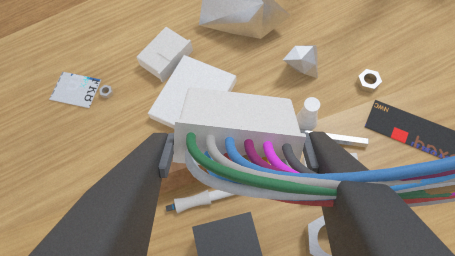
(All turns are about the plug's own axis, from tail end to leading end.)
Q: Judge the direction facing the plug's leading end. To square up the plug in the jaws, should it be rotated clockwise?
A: yes

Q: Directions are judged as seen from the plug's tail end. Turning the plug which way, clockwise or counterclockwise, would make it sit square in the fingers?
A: counterclockwise

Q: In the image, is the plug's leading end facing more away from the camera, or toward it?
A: away

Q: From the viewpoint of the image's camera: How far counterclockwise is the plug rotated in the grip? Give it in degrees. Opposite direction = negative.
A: -8

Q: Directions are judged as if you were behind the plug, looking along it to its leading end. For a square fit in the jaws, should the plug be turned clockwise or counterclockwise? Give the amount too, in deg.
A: counterclockwise, 8°
